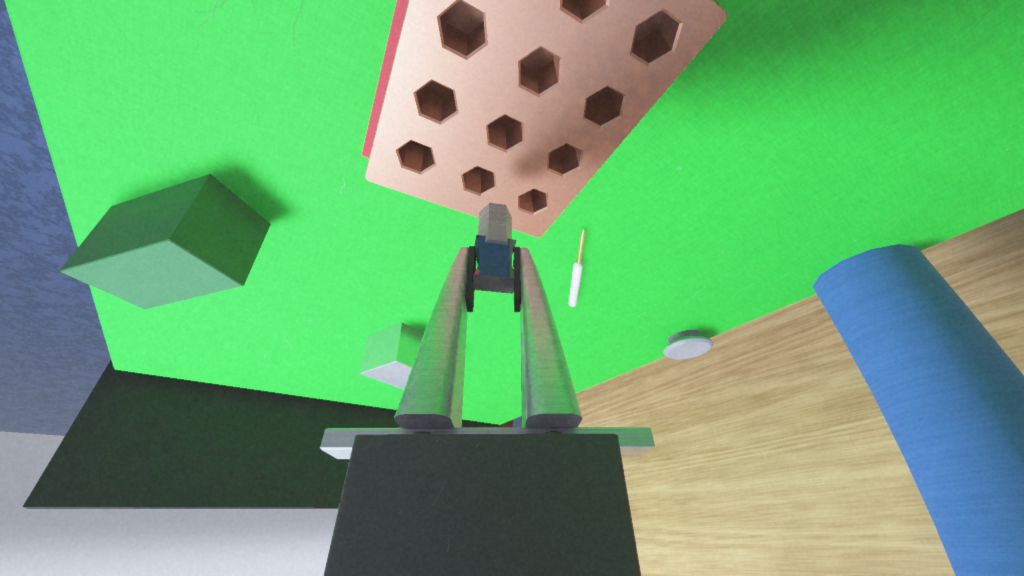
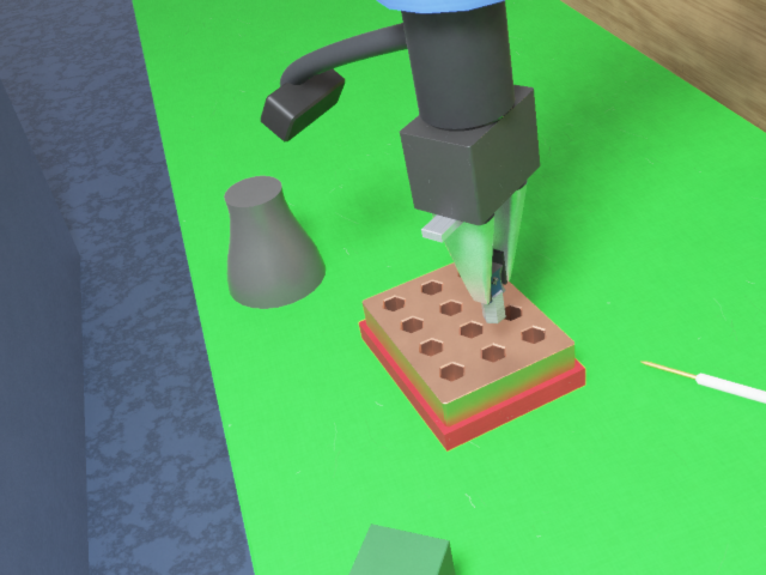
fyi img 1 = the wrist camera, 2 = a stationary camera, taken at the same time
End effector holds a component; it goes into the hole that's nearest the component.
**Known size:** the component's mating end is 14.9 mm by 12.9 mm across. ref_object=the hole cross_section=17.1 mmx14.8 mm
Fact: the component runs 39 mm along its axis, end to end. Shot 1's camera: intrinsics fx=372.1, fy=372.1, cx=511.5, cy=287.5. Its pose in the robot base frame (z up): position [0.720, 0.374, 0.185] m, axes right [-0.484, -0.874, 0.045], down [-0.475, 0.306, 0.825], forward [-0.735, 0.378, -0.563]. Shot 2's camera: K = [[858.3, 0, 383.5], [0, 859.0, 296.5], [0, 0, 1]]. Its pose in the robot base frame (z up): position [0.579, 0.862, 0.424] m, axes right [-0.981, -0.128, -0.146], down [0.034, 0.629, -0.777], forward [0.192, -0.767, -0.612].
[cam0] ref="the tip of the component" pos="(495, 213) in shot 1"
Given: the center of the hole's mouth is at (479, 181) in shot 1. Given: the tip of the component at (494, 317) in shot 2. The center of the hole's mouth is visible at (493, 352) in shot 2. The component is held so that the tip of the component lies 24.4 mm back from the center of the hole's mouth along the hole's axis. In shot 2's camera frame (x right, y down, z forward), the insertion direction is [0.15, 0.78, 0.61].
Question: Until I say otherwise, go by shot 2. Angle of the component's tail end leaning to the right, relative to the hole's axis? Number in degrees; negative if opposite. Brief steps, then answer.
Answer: Tip at (494, 317)
10 mm back along its center line: (492, 305)
If it were straight, that would be at (493, 305)
The difference has a component of 0.6 px to the left
At about 1.57 px/mm, that's 0.6 / 1.57 = 0.4 mm
Its tail end leans asin(0.4 / 10) = 2° that way, so its tip points to the right
=> -2
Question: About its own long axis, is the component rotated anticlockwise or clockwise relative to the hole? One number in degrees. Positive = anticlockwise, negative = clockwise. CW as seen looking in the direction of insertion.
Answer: 17
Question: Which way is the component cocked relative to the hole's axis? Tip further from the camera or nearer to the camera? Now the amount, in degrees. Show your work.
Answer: If it were straight, the component would be seen about 50° from end-on
It's seen about 49° from end-on
Its tail end leans 50 - 49 = 1° nearer to the camera, so its tip points further from the camera
=> Further, 1 deg
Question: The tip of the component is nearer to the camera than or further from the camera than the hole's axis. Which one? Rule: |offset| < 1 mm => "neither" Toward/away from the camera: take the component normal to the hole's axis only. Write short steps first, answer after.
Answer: Shot 2: tip at (494, 317), hole at (493, 352)
Shot 1: tip at (495, 213), hole at (479, 181)
Let g be the gap along the axis, d the offset away from shot 2's camera, and s the offset to the right in shot 2
s ≈ 2.8 mm
In shot 2 it looks 23.0 mm out along the axis: 0.74 g + 0.67 d = 23.0
In shot 1 it looks 13.8 mm out along the axis: 0.64 g - 0.48 d + 0.6 s = 13.8
Solving: g = 24.4 mm, d = 7.3 mm
=> Further
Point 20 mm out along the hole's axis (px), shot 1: (478, 210)
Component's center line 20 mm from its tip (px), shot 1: (494, 247)
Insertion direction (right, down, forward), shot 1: [-0.05, -0.83, 0.56]
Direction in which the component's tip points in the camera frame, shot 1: [-0.01, -0.81, 0.58]
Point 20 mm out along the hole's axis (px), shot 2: (491, 329)
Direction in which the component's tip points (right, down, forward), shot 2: [0.18, 0.76, 0.62]
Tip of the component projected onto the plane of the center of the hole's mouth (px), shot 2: (496, 345)
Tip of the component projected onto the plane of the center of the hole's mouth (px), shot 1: (494, 178)
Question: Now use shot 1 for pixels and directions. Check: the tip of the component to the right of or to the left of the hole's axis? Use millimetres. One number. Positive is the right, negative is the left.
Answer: 7.6
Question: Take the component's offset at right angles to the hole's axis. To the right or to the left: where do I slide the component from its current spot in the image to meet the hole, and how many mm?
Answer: To the left, 7.6 mm
